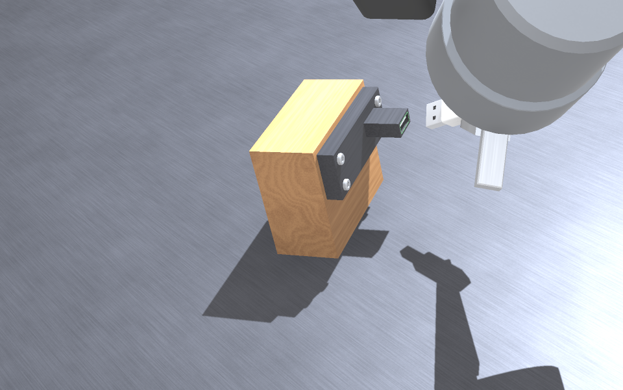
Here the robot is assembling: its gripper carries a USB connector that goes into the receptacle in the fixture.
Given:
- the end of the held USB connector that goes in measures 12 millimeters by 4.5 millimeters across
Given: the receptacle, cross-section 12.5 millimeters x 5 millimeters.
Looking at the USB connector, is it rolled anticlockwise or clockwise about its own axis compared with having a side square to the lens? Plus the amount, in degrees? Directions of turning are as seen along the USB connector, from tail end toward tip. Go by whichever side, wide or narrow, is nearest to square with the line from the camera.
Clockwise, 29.4°

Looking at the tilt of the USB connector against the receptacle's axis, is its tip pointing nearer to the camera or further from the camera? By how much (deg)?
Further, 23.0°

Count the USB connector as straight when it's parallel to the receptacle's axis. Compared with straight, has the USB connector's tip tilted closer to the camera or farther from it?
Farther from the camera.

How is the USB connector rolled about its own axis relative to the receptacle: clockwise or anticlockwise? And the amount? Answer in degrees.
Anticlockwise, 39.4°

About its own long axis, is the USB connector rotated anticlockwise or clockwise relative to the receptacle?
Anticlockwise

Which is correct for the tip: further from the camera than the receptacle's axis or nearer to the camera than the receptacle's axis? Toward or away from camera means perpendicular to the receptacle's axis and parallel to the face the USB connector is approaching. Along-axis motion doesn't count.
Nearer

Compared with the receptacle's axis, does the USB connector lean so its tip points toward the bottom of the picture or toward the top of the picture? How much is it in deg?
Down, 14.7°

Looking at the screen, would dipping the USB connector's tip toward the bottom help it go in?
No

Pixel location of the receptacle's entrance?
(404, 122)

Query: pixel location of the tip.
(429, 116)

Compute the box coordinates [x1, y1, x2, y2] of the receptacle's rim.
[399, 112, 409, 133]

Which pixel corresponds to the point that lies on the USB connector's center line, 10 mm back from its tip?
(444, 111)

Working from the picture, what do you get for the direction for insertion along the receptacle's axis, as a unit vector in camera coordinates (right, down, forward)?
[-0.91, -0.04, 0.42]

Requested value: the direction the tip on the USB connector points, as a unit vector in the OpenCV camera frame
[-0.65, 0.19, 0.73]

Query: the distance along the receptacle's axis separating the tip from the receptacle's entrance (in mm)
13.7 mm

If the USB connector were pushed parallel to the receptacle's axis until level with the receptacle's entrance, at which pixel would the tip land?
(402, 116)

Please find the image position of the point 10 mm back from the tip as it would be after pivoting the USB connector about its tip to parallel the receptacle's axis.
(448, 117)
